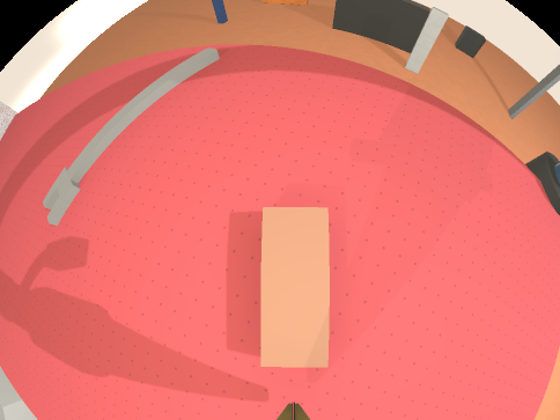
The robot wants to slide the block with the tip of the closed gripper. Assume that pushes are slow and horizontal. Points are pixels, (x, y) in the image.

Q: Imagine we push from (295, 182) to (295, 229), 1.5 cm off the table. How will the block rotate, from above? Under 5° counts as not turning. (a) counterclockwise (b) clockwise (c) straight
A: c
